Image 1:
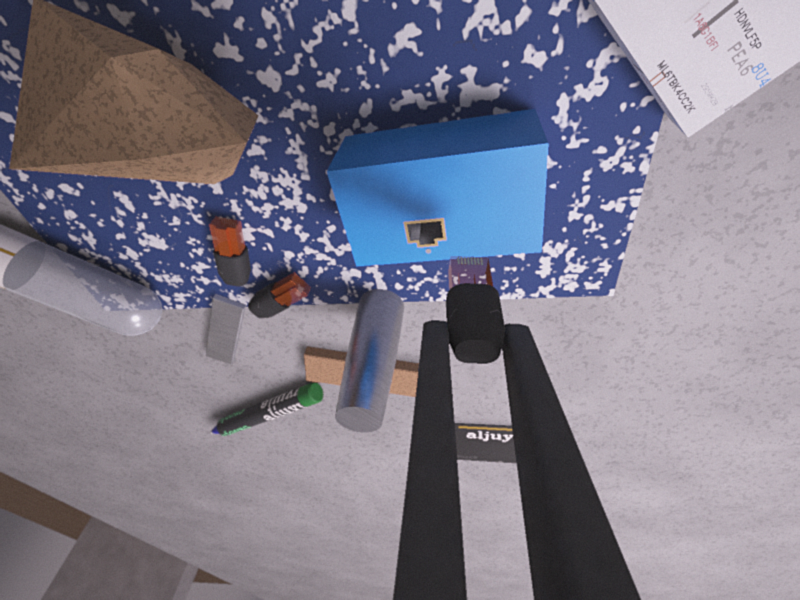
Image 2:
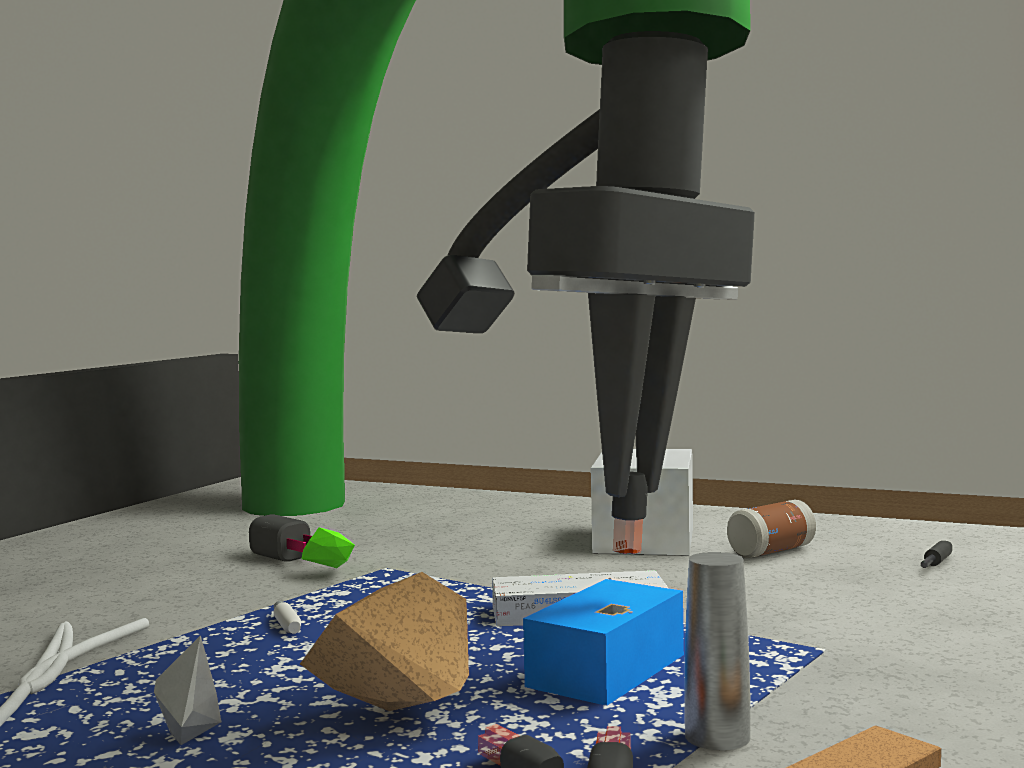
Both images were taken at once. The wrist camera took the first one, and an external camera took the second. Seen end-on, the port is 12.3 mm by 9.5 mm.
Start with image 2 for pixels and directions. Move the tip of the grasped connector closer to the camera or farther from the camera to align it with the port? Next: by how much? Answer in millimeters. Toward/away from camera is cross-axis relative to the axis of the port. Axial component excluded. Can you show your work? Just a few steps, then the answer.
Image 2: tip at (627, 551), port at (612, 609)
Image 1: tip at (468, 264), port at (425, 231)
Let g be the gap along the axis, d the offset away from image 2's camera, and s the offset to the right in image 2
s ≈ 6.7 mm
In image 2 it looks 25.1 mm out along the axis: 0.96 g + 0.29 d = 25.1
In image 1 it looks 8.7 mm out along the axis: 0.56 g - 0.56 d + 0.61 s = 8.7
Solving: g = 22.0 mm, d = 13.8 mm
So: 13.8 mm closer
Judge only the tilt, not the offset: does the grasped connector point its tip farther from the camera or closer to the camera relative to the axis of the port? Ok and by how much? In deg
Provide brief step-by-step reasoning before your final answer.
If it were straight, the grasped connector would be seen about 76° from end-on
It's seen about 77° from end-on
Its back end leans 77 - 76 = 1° farther from the camera, so its tip points closer to the camera
So: 1° closer
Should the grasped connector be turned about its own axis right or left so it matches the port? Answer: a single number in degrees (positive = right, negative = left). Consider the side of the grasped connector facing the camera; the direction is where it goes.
11
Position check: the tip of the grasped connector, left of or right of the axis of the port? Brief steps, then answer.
Tip at (627, 551), port at (612, 609)
Gap along the axis ≈ 22.1 mm
Pushed straight in, it lands at (627, 600)
Its miss has a component of 15.4 px right
Scale that way ≈ 2.32 px/mm
Offset = 15.4 / 2.32 = 6.6 mm
So: right
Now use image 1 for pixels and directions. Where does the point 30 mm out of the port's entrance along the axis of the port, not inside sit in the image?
(418, 286)
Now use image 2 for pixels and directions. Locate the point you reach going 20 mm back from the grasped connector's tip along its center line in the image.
(629, 506)
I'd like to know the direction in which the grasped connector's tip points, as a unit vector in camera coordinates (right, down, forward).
[-0.04, 1.00, 0.08]
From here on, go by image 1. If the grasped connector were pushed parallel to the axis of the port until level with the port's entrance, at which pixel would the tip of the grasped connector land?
(467, 225)
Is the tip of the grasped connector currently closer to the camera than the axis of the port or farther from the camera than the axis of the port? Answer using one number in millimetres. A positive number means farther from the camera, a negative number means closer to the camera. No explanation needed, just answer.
-3.0
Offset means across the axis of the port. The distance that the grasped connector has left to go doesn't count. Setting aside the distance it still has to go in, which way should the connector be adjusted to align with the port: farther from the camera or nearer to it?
Farther
